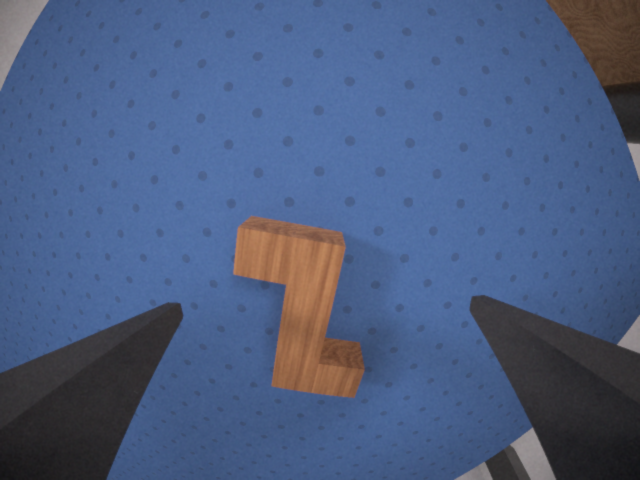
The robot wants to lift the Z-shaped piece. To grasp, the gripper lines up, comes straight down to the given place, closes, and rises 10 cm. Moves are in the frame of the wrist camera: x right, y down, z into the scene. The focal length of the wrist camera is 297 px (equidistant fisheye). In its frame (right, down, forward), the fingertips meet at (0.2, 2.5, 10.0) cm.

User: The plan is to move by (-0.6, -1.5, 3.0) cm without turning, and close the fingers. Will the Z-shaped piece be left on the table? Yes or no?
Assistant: No
